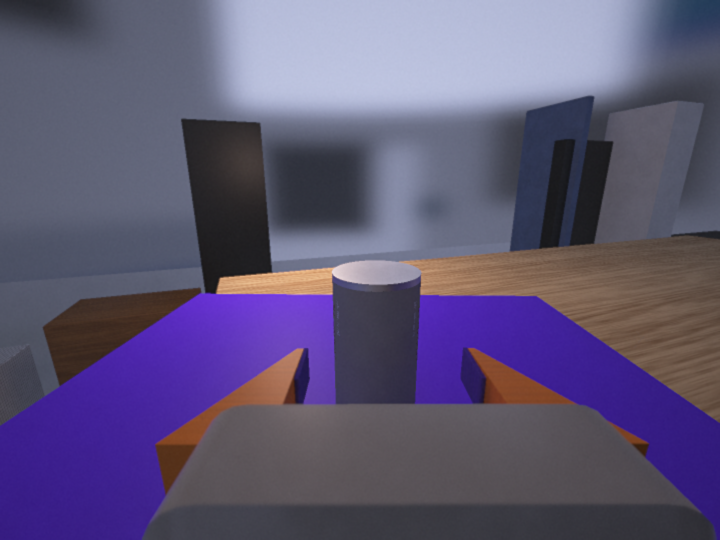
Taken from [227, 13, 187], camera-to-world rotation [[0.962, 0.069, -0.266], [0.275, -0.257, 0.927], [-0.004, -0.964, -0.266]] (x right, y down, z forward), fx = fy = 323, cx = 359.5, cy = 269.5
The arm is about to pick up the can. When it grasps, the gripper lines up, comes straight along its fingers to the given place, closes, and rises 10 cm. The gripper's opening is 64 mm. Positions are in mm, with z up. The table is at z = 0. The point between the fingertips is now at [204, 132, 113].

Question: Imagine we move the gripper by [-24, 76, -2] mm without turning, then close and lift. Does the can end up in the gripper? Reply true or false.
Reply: false

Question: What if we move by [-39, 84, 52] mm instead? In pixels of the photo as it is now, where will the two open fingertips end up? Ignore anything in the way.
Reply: [304, 216] and [403, 215]

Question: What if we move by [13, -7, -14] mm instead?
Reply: [334, 408] and [493, 408]

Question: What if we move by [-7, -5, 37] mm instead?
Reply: [281, 281] and [448, 280]

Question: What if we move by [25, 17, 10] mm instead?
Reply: [375, 332] and [521, 332]
